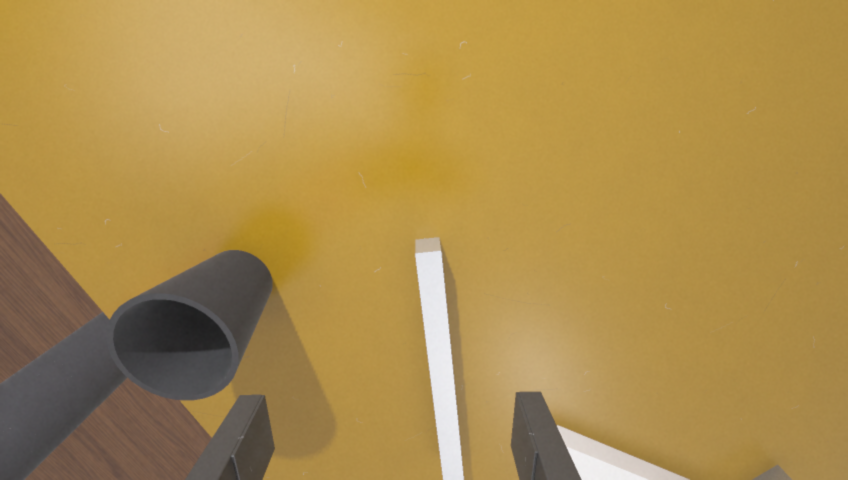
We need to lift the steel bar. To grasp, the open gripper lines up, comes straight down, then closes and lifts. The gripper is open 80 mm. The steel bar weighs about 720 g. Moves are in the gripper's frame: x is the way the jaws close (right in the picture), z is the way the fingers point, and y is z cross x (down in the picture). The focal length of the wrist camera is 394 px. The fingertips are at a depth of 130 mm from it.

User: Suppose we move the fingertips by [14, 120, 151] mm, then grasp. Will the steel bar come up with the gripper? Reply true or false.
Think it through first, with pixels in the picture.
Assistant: Open fingertips: [376, 388] and [477, 387]
Their height above the table: 12 mm
Way in: clear.
The fingers overlap it by 14 mm from their tips.
Width at the pads: 16 mm
Once gripped, the pads press on it head-on.
Weight: about 720 g
Center of mass: [441, 371], 17 mm horizontally from the middle of where it's gripped
The pads can hold that.
Answer: true

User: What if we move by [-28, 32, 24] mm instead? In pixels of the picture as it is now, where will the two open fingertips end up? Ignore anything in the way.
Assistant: [234, 438] and [427, 435]
